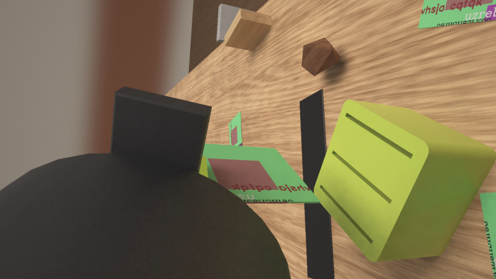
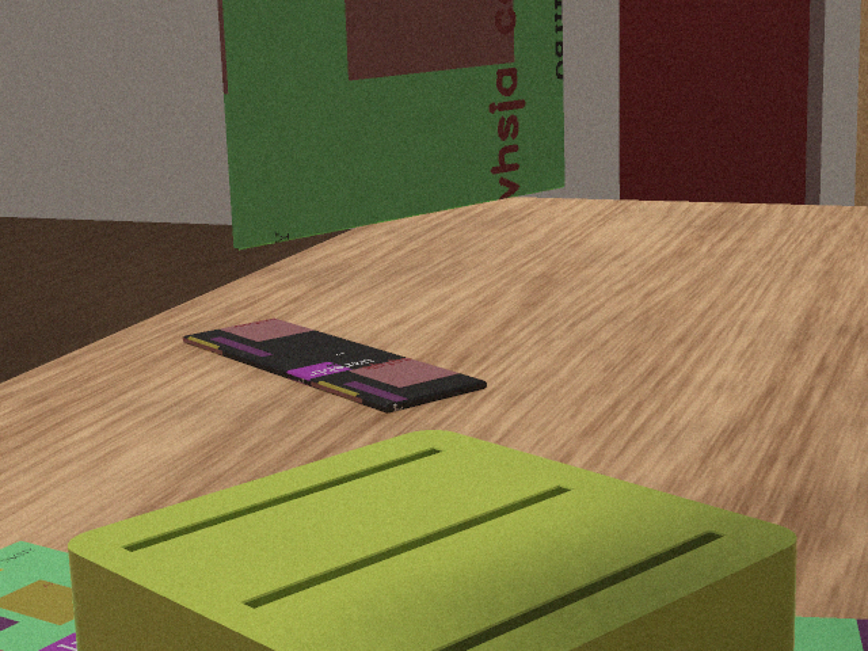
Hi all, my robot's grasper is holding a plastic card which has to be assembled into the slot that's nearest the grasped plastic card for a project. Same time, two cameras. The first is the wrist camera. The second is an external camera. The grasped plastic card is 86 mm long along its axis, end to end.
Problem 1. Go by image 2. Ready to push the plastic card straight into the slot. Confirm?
Yes. It's lined up and straight, so slide it straight in.
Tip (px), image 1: [295, 172]
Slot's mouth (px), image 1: [357, 174]
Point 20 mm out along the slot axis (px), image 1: [329, 172]
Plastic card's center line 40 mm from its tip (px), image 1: [222, 169]
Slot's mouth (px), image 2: [421, 540]
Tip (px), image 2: [414, 215]
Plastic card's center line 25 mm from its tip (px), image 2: [406, 8]
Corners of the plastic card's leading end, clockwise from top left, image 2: [243, 247], [553, 188], [557, 188], [248, 248]
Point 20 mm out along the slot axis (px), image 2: [416, 391]
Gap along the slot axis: 42.3 mm
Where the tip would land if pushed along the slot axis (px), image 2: [425, 539]
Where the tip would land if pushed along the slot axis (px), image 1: [358, 174]
